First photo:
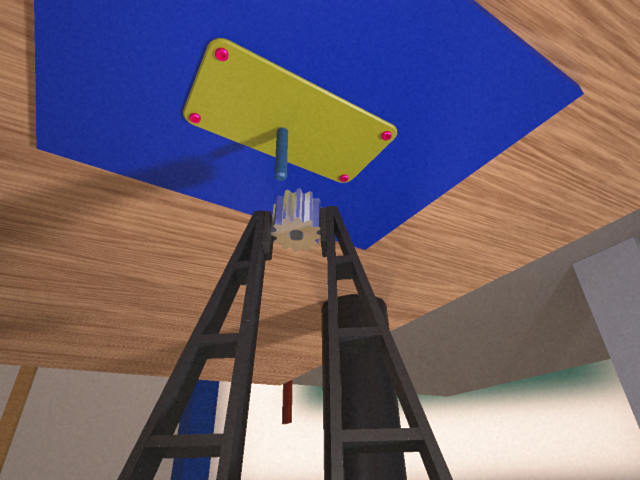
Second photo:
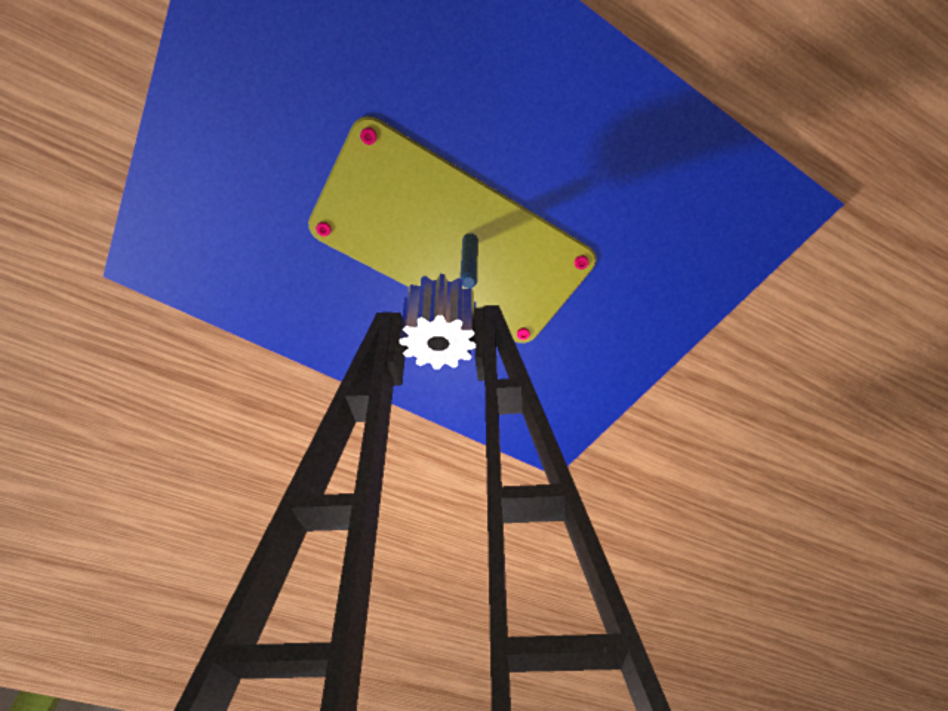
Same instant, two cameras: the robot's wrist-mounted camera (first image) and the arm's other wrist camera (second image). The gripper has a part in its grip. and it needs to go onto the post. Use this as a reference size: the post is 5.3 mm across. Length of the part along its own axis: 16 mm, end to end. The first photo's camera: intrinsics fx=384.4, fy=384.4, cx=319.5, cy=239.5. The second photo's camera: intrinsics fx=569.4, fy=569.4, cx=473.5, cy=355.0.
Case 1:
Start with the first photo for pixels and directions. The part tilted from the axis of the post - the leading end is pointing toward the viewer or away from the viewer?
Away
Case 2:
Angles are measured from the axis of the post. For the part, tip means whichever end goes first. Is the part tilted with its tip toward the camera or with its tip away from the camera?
It's tilted 11° with its tip away from the camera.
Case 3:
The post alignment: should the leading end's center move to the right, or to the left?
Left
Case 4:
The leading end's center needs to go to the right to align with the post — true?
No
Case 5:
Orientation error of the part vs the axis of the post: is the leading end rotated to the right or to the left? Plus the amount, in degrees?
Right, 2°
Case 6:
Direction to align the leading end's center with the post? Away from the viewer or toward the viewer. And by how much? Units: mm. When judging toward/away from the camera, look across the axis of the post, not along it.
Toward, 1.2 mm
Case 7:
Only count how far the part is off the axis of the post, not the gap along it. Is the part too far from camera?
Yes
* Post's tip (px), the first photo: x=280, y=178
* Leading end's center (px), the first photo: x=297, y=206
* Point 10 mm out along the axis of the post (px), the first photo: x=279, y=197
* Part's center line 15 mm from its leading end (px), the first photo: x=296, y=233
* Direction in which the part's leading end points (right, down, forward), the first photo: [0.00, -0.74, 0.67]
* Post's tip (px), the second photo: x=468, y=282
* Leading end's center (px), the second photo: x=440, y=301
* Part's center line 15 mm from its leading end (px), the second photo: x=438, y=341
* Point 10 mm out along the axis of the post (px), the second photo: x=467, y=300
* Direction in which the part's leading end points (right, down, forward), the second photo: [0.00, -0.74, 0.67]
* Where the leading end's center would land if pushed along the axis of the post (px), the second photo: x=443, y=276
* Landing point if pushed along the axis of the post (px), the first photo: x=298, y=181
